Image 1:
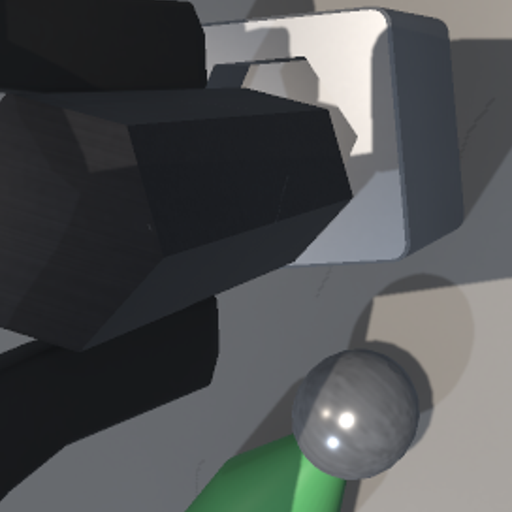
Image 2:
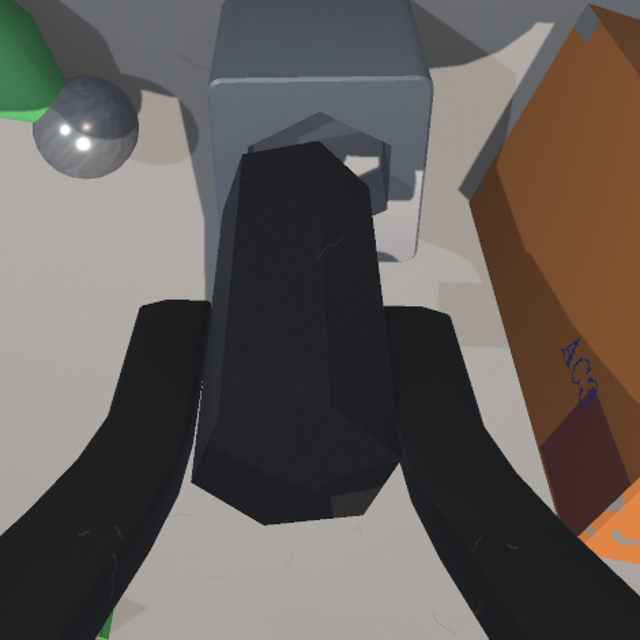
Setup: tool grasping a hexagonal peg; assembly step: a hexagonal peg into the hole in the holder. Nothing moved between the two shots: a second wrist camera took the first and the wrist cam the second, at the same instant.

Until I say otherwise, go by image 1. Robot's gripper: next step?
Roll the hexagonal peg 18 degrees counterclockwise, as seen from its tail end. Shift the hexagonal peg 3.3 mm up in the image and 0.9 mm farther from the camera. Then guide it straight in.
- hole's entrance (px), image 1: (266, 143)
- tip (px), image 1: (269, 174)
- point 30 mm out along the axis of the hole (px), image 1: (107, 166)
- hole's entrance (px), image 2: (319, 179)
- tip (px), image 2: (294, 199)
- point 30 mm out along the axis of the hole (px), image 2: (326, 366)
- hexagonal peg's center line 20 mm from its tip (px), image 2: (294, 317)
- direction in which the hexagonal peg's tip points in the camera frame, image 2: [0.02, -0.58, 0.81]
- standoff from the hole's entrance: 2.5 mm
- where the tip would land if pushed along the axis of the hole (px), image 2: (294, 186)
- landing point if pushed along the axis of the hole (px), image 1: (279, 172)
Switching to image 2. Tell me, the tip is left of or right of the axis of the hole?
left
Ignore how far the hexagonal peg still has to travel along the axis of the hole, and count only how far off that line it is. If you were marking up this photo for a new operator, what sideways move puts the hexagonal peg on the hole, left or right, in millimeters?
Right, 3.2 mm
